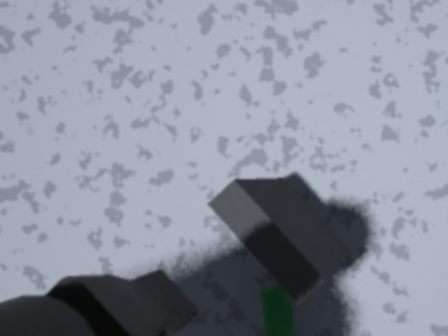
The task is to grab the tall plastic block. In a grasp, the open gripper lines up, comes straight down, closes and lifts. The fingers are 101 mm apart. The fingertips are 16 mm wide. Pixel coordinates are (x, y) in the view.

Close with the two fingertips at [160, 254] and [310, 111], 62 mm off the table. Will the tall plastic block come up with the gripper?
Yes.
